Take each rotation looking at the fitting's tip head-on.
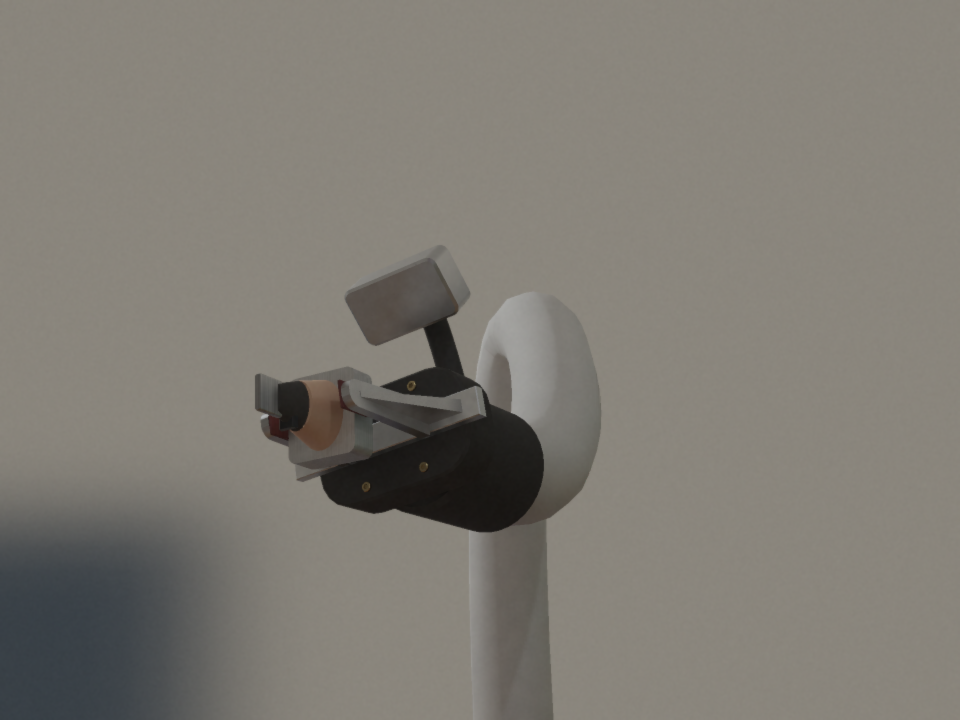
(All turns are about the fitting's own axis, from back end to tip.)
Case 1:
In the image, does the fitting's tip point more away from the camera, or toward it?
toward
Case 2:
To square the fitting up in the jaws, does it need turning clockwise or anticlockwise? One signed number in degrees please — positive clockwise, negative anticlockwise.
-7
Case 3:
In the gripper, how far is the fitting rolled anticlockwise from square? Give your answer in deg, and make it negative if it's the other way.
-7
